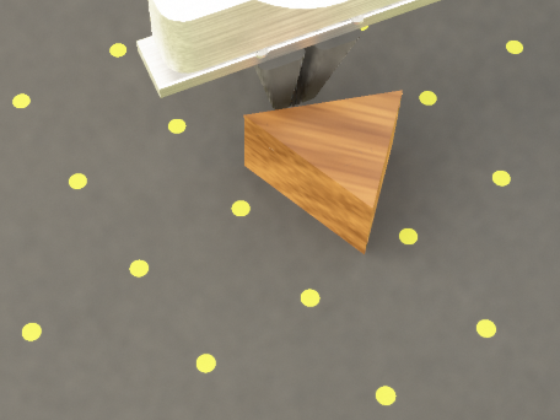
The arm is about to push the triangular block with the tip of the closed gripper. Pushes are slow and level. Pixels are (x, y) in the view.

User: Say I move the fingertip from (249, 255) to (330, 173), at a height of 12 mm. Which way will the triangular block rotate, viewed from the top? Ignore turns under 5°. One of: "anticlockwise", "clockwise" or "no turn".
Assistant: no turn
